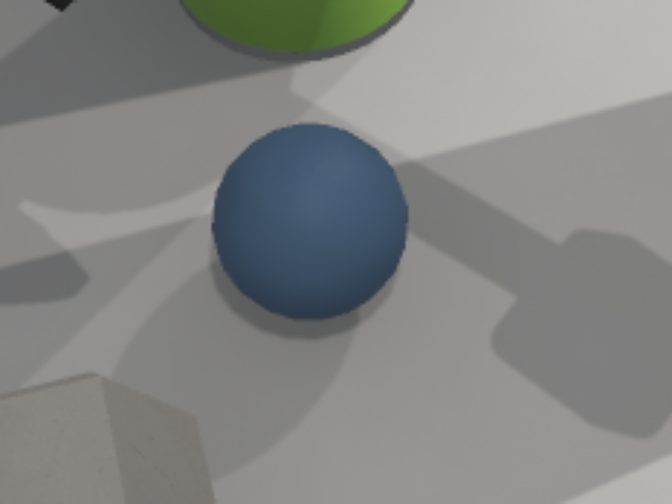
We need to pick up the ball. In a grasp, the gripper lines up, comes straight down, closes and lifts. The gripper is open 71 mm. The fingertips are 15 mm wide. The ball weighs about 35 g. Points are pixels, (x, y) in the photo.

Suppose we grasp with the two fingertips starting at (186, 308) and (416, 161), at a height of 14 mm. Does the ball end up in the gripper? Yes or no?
Yes
